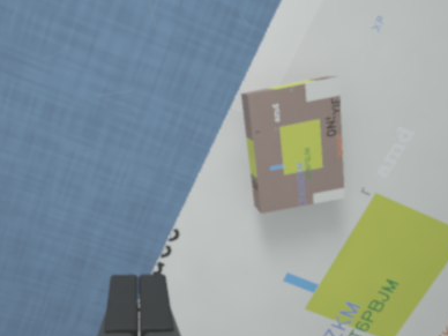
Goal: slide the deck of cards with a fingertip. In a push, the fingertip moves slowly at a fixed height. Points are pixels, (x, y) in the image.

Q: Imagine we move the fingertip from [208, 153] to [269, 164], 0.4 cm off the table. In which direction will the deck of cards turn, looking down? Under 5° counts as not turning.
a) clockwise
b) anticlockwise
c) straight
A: b
